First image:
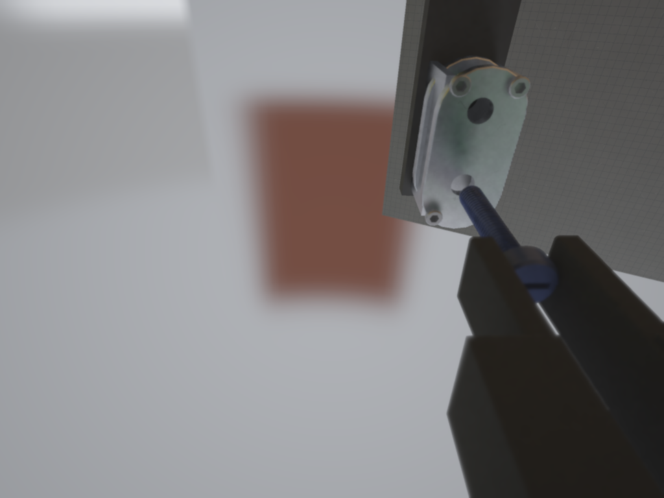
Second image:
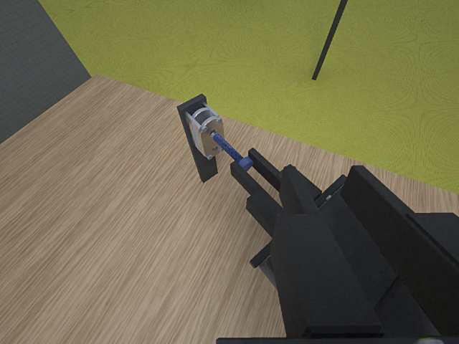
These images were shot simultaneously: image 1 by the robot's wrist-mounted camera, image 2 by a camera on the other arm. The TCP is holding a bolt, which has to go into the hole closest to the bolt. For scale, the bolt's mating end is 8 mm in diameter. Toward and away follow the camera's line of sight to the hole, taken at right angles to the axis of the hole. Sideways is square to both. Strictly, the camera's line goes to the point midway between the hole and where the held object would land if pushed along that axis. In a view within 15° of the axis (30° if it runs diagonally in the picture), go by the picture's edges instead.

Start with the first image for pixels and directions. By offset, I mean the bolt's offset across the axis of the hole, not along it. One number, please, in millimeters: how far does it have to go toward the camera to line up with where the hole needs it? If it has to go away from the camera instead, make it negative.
+1.4 mm
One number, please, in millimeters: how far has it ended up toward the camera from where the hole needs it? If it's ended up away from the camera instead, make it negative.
-1.4 mm
